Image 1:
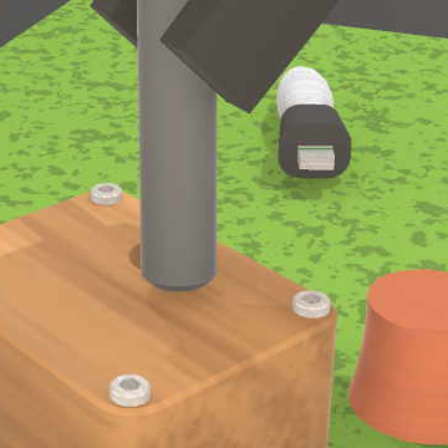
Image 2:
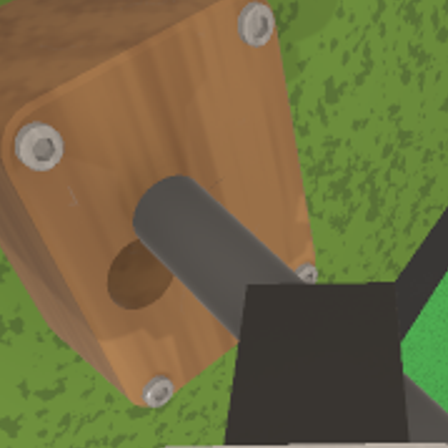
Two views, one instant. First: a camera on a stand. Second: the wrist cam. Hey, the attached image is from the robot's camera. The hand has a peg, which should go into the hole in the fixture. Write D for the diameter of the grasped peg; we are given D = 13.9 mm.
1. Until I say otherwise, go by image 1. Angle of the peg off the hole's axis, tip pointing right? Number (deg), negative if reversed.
1
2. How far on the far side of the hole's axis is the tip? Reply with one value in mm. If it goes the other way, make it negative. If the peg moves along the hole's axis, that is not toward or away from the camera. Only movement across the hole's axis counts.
-13.7
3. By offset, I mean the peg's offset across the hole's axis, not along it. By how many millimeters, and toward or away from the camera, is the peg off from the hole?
13.7 mm toward the camera.
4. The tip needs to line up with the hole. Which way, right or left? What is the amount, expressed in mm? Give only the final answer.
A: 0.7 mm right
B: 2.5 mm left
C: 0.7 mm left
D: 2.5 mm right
B
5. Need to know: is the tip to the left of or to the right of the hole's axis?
right
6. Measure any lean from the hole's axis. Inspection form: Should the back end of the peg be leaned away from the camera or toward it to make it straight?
The back end should be leaned 9° toward the camera.
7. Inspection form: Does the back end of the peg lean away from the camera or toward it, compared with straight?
The back end leans 9° away from the camera.
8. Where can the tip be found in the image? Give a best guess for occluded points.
(178, 281)
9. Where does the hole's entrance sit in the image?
(166, 256)
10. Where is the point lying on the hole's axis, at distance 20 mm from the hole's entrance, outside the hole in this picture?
(166, 163)
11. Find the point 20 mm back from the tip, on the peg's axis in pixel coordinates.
(178, 177)
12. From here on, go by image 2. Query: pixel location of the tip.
(163, 206)
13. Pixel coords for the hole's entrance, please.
(142, 273)
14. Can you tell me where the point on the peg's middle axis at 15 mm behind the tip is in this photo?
(214, 255)
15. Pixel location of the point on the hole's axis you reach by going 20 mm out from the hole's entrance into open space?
(211, 325)
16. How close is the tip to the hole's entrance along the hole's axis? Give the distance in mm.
2.4 mm
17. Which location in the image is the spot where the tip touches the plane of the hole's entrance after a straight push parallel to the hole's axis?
(155, 200)
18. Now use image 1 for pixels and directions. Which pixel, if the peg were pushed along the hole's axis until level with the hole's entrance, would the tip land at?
(178, 292)
